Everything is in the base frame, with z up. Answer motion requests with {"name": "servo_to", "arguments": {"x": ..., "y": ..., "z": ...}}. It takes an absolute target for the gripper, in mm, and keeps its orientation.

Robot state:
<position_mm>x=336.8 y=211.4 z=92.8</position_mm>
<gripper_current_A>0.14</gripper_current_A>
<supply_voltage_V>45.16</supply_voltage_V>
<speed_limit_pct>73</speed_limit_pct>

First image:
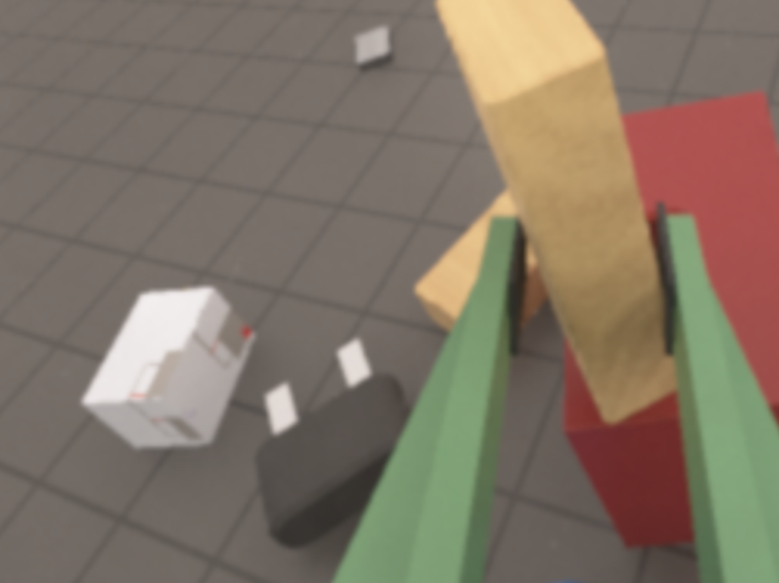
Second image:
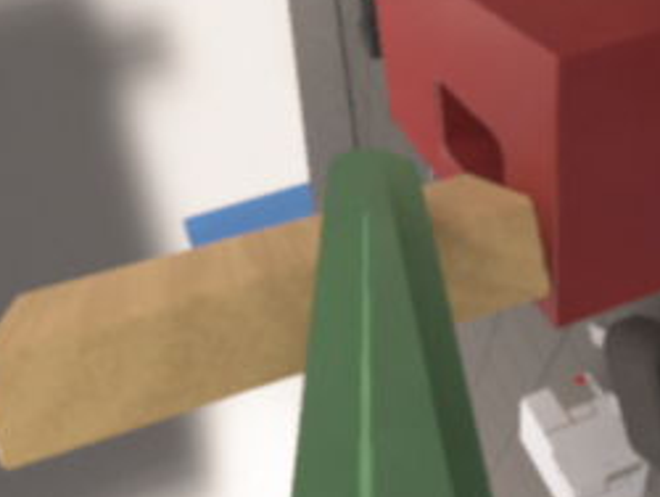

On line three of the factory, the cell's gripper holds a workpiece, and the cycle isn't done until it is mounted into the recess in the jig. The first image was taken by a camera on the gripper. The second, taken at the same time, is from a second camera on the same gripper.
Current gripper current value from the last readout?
0.14 A
